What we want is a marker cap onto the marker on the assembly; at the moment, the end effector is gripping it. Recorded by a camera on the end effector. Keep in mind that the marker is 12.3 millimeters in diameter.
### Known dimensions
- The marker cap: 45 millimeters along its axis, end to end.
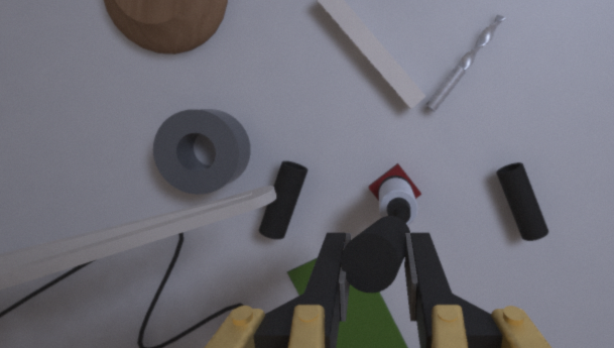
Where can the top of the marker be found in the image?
(400, 217)

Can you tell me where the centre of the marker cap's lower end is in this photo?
(390, 236)

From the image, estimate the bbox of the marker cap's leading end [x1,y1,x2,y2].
[370, 215, 411, 257]

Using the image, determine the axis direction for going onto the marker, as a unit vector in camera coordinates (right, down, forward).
[0.00, -0.12, 0.99]

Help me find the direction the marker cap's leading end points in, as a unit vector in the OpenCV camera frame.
[0.16, 0.07, 0.98]

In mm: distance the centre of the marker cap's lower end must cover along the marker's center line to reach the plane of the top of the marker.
26.2 mm

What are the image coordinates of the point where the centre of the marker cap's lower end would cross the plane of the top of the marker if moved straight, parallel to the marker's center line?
(388, 216)

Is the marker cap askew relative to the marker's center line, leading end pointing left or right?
Right

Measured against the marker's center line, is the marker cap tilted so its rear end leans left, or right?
Left

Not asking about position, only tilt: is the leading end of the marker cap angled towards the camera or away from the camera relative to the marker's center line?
Away

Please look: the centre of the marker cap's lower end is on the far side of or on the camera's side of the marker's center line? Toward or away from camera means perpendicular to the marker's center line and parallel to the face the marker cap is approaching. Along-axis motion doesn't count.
Camera's side
